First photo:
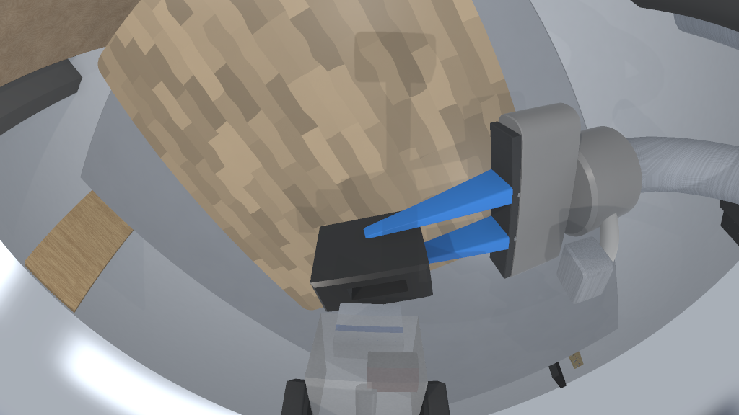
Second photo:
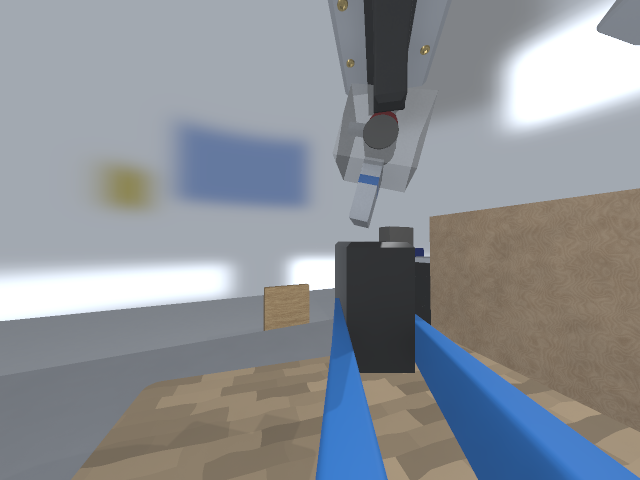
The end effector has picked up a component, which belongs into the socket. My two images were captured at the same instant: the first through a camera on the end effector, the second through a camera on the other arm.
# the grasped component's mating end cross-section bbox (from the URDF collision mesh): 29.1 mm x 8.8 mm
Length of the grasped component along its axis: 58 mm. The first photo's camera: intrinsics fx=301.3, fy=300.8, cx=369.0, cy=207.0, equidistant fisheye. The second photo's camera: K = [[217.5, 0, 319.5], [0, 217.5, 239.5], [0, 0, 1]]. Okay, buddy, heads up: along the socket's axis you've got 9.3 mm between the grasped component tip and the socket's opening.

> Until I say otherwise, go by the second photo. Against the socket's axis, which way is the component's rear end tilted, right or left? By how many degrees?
right, 15 deg

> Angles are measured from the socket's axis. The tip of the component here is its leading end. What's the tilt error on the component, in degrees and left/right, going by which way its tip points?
15° left

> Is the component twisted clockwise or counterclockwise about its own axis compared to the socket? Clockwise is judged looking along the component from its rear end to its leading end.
clockwise

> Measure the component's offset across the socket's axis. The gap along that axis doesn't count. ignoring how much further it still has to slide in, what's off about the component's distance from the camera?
it's too far

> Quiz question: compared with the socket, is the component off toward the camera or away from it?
Away from it
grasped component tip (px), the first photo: (370,310)
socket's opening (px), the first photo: (377,290)
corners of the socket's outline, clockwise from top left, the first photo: (346,289), (405,279), (408,291), (351,300)
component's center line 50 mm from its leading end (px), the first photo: (366,392)
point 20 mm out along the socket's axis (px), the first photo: (379,323)
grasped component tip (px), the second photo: (359,223)
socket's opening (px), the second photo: (368,241)
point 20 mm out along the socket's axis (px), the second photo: (368,201)
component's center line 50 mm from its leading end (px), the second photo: (385,129)
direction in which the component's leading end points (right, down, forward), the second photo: [-0.26, 0.97, 0.01]
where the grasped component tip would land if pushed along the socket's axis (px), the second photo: (359,241)
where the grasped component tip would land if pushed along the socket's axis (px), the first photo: (369,295)

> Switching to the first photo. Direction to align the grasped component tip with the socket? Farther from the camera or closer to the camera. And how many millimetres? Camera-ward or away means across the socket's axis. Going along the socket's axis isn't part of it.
closer, 4.3 mm
